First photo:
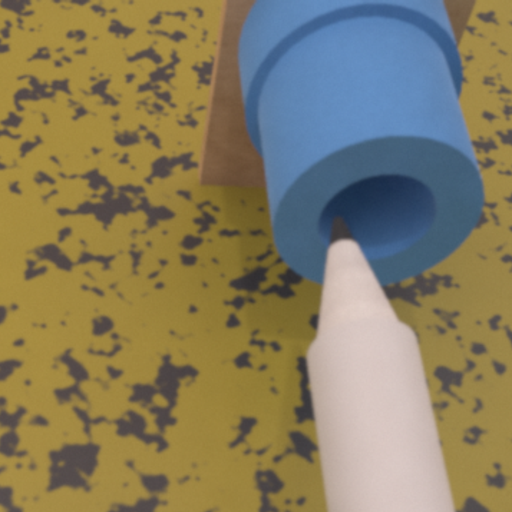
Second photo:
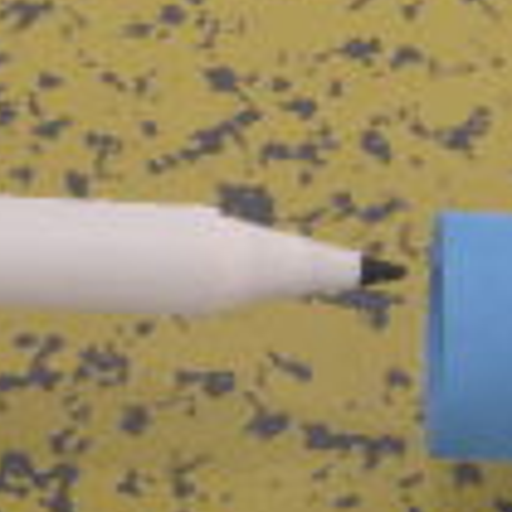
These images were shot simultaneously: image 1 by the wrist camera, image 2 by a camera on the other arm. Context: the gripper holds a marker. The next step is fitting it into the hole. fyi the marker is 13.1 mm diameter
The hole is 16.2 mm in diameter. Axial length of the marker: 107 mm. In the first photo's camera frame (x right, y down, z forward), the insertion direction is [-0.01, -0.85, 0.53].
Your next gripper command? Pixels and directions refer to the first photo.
Move the marker 5.0 mm right and 5.1 mm away from the camera. Then guide it straight in.
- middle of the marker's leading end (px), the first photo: (337, 220)
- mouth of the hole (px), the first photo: (376, 219)
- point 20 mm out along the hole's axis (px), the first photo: (400, 331)
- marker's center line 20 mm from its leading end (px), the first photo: (358, 336)
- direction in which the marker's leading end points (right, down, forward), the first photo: [-0.01, -0.85, 0.53]
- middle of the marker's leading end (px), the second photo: (407, 272)
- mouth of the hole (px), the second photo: (433, 333)
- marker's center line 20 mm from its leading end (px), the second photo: (236, 263)
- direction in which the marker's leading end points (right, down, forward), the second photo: [1.00, 0.05, -0.02]
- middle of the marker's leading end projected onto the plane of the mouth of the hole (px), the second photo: (435, 274)
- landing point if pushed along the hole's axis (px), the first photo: (334, 202)
